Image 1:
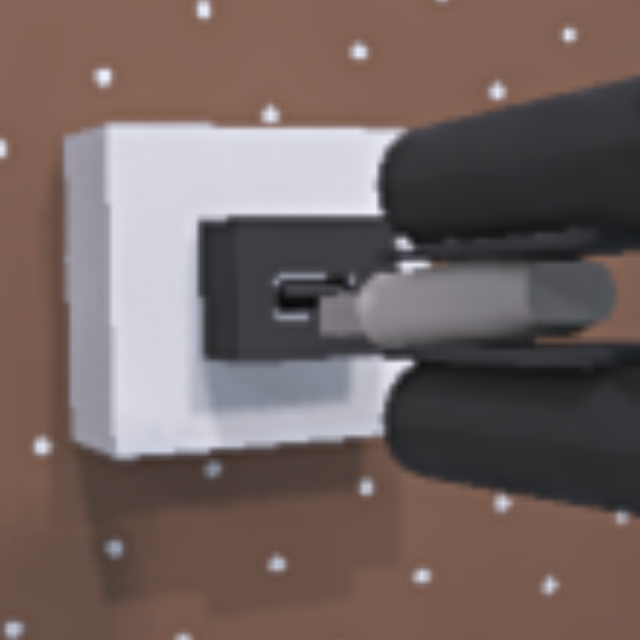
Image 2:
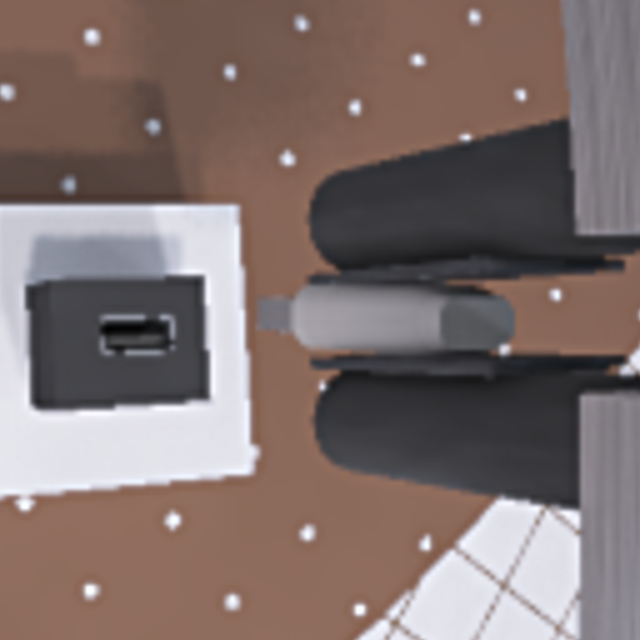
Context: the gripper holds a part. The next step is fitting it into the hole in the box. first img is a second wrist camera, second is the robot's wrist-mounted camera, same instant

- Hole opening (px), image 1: [315, 295]
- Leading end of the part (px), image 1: [363, 315]
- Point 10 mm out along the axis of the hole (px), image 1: [348, 297]
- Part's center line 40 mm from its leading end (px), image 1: [564, 293]
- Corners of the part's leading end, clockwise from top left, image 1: [318, 297], [404, 295], [406, 332], [320, 335]
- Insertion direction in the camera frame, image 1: [-0.37, -0.02, 0.93]
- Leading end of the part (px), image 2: [294, 312]
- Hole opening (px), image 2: [137, 334]
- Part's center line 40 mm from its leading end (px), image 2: [471, 322]
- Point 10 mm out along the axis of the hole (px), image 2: [161, 331]
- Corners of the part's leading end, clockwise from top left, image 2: [256, 297], [330, 295], [330, 327], [256, 329]
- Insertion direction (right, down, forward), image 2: [-0.36, 0.06, 0.93]
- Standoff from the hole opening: 32.9 mm
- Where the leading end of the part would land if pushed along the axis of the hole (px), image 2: [197, 324]
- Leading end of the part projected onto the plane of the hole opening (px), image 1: [248, 307]
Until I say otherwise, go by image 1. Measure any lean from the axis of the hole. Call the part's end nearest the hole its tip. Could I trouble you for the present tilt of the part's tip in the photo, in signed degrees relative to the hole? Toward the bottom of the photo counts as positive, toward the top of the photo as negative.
+5°
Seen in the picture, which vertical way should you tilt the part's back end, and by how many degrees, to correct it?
Down, 5°
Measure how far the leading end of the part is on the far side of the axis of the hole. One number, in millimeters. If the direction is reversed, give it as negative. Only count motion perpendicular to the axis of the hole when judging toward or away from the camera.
-10.6
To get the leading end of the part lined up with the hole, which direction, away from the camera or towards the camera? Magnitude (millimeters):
Away, 10.6 mm
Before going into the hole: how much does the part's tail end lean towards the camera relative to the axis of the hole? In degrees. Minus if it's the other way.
+1
